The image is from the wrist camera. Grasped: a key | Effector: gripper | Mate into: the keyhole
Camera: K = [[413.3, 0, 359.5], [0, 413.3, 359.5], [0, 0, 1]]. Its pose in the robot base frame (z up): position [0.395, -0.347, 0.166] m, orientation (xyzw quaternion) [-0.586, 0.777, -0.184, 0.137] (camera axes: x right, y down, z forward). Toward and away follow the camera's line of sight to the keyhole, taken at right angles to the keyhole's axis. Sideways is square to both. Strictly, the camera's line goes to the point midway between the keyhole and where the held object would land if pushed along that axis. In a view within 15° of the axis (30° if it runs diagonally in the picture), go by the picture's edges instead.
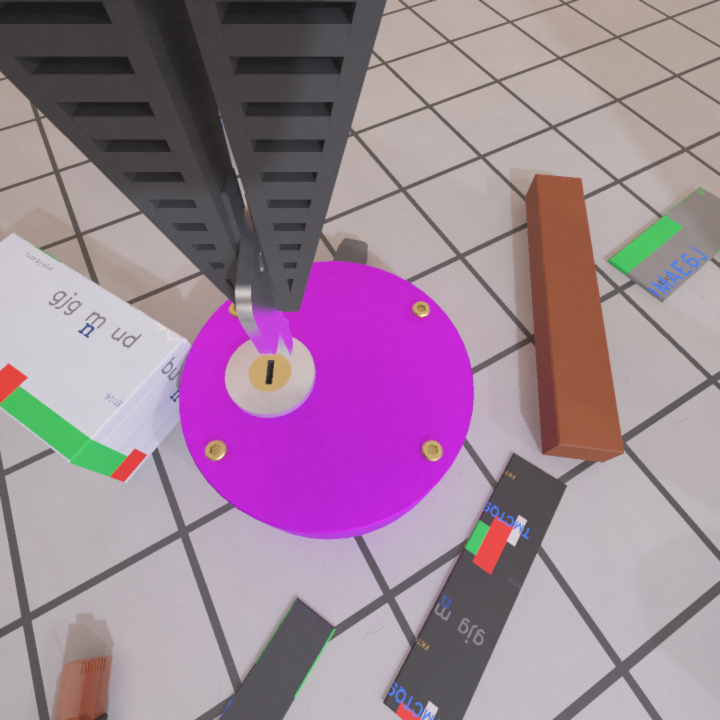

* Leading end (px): [289, 346]
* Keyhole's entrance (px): [270, 372]
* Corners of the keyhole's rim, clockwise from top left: [267, 359], [274, 359], [272, 384], [265, 384]
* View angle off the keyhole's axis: 27 degrees
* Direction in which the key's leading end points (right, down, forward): [0.00, 0.35, 0.94]
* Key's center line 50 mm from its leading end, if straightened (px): [252, 228]
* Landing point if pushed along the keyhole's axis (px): [297, 371]
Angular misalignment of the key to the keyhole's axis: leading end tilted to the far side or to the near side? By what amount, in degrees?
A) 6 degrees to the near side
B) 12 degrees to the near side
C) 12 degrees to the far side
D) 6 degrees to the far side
D
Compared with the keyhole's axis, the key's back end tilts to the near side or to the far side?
Near side
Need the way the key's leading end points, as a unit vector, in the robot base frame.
[0.10, -0.03, -0.99]
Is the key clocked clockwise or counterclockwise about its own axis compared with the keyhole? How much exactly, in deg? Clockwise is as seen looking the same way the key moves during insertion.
0 degrees
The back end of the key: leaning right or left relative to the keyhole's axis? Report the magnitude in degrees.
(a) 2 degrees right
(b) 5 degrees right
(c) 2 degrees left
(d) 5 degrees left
c
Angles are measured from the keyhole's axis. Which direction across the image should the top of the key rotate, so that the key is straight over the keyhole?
Right
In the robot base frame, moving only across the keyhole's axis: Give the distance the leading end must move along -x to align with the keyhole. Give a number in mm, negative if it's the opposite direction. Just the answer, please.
-2.5
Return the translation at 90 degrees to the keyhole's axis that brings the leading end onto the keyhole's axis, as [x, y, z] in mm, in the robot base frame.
[2.5, 9.3, 0.0]
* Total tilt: 6 degrees
